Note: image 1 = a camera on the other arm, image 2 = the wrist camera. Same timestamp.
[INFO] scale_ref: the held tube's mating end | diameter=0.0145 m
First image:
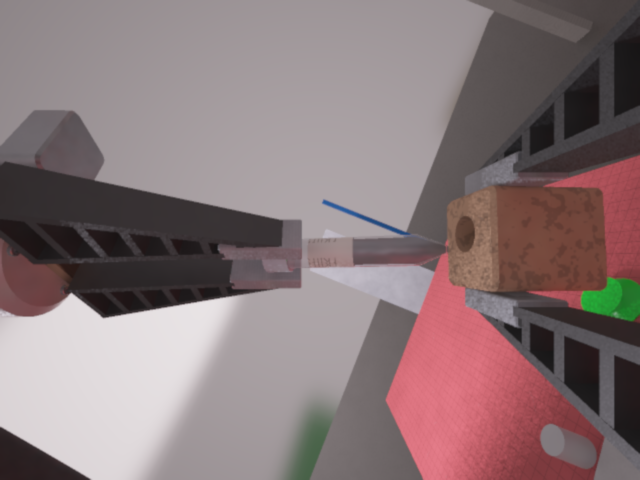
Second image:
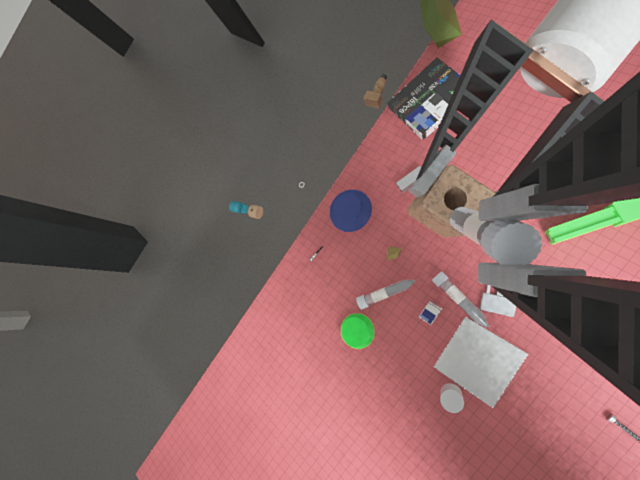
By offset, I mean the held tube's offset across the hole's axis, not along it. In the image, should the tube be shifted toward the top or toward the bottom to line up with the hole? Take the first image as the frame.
Toward the top
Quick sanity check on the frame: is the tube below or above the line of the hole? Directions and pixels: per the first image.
Below
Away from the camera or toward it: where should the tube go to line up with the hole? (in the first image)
Toward it
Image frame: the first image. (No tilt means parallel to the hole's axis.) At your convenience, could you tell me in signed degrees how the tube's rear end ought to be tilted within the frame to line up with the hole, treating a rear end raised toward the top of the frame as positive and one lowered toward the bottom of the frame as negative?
+2.2°
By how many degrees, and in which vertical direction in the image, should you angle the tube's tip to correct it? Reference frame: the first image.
2.2° down
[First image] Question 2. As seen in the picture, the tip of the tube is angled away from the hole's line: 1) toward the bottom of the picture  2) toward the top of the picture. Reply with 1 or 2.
2
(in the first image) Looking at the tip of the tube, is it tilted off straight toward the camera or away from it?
Toward
